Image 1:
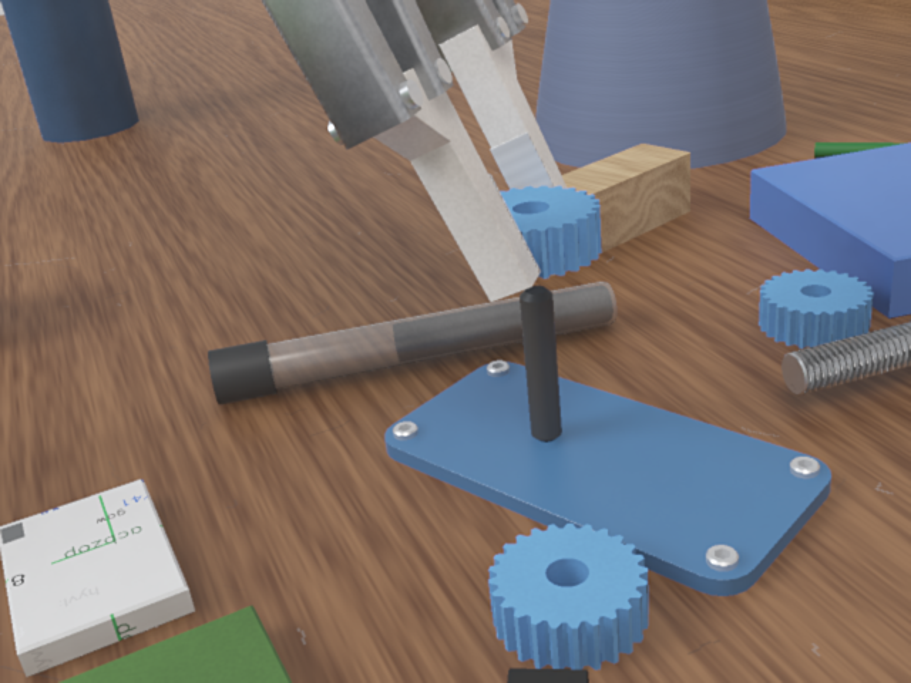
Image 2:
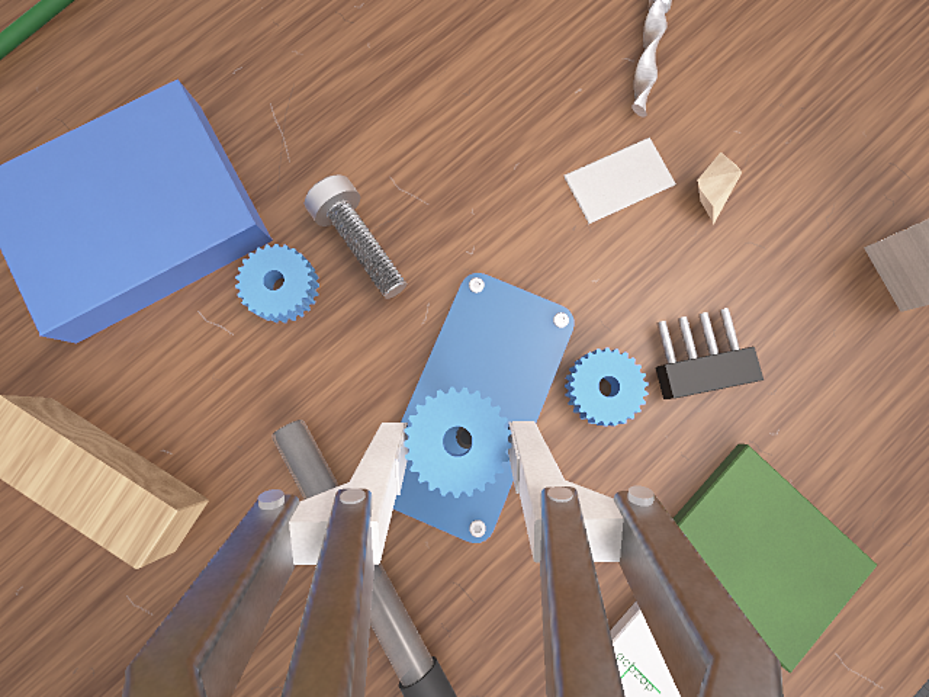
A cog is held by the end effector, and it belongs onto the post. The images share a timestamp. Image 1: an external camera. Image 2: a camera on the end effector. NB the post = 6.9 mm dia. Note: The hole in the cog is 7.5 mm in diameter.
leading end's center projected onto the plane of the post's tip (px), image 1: [536, 283]
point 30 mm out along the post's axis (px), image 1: [524, 147]
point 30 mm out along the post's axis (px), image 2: [470, 441]
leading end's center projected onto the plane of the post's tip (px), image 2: [458, 439]
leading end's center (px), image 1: [534, 253]
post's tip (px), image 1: [535, 289]
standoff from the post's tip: 6.9 mm

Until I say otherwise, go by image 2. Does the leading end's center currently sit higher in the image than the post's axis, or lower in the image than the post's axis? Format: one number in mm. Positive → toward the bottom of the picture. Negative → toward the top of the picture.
0.6

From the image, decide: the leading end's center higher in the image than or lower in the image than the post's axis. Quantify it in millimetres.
lower, 0.6 mm

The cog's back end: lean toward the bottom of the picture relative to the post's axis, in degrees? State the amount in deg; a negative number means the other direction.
0
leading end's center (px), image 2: [458, 440]
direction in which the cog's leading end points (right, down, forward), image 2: [0.00, 0.15, 0.99]
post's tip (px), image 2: [468, 436]
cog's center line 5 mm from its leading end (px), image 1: [532, 230]
